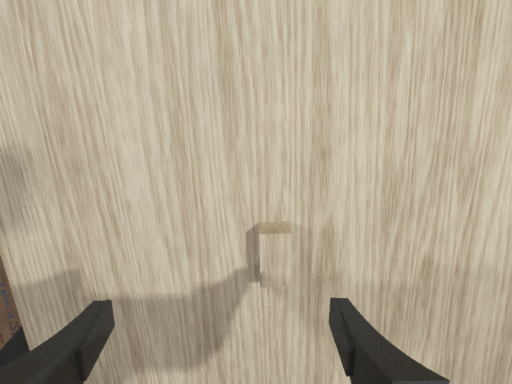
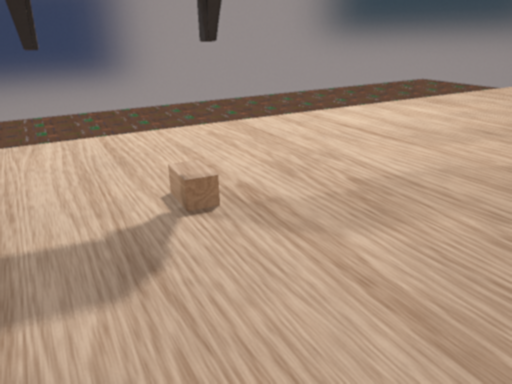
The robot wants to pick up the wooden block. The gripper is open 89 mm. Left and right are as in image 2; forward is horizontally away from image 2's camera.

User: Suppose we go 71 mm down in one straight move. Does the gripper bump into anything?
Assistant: No
